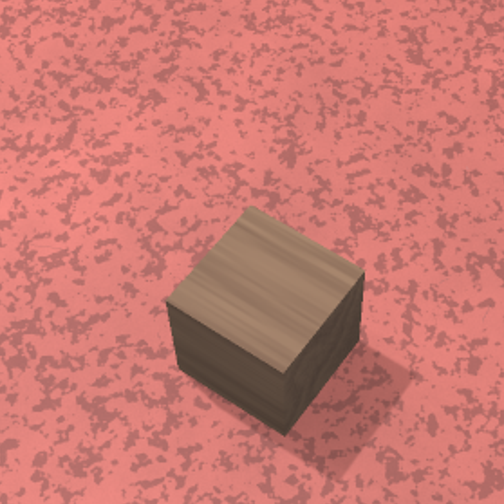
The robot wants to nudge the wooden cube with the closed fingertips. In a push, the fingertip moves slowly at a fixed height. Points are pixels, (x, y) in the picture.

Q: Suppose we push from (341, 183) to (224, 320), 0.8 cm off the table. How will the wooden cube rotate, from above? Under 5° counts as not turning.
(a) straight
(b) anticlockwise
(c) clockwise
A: b
